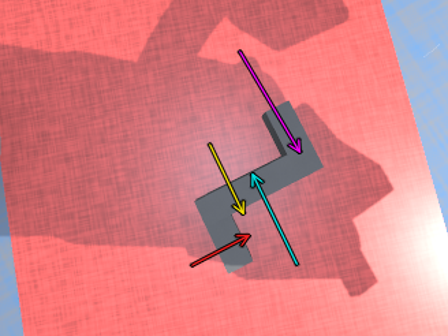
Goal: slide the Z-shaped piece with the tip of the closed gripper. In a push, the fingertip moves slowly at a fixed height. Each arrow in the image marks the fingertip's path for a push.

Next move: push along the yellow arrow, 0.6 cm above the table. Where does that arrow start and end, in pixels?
From [209, 144] to [243, 213]

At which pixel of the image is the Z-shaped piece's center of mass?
[257, 183]

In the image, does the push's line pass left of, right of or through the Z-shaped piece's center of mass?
Left of it

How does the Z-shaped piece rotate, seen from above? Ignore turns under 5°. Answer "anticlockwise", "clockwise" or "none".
anticlockwise
